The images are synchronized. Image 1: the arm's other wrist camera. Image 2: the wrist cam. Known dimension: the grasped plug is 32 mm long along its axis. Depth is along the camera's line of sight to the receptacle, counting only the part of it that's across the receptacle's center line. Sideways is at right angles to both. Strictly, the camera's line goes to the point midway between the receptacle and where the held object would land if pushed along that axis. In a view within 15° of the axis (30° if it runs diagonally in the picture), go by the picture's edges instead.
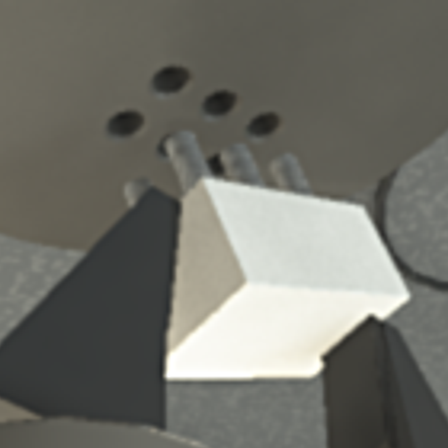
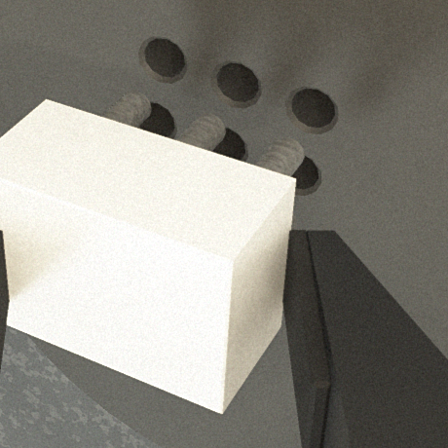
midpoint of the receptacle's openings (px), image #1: (198, 127)
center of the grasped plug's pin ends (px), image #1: (212, 174)
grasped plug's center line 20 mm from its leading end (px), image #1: (254, 270)
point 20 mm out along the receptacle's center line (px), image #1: (230, 213)
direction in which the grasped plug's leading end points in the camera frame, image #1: [-0.37, -0.78, 0.50]
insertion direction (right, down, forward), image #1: [-0.30, -0.76, 0.57]
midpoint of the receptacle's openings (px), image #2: (229, 117)
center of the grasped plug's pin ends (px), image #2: (209, 162)
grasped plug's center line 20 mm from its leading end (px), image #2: (141, 237)
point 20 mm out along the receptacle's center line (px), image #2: (180, 189)
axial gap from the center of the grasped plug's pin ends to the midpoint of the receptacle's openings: 11.8 mm
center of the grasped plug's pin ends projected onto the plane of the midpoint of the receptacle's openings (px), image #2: (237, 120)
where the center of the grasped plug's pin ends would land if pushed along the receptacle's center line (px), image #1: (193, 124)

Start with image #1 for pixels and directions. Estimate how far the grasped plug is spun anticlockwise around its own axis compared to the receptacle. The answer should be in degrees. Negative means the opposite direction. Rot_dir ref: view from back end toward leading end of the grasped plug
+7

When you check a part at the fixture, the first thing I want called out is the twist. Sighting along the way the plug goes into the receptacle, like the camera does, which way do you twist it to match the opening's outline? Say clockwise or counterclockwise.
clockwise

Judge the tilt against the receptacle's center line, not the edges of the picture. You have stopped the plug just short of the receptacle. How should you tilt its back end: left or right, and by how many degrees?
Left, 3°

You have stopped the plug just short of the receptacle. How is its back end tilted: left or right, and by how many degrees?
Right, 3°

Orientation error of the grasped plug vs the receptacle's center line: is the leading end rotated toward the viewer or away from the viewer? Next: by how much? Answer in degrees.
5° toward

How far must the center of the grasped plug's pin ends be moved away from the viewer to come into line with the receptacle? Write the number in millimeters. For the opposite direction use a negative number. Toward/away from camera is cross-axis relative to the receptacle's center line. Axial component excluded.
+1.1

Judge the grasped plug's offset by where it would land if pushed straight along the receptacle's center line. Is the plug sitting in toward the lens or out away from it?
in

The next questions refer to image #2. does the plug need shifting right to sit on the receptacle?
no

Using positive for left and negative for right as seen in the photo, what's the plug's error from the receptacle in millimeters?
-1.2 mm

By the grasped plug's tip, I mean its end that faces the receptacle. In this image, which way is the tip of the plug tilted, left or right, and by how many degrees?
Right, 5 degrees

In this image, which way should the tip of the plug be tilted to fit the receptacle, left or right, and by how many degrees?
Left, 5 degrees
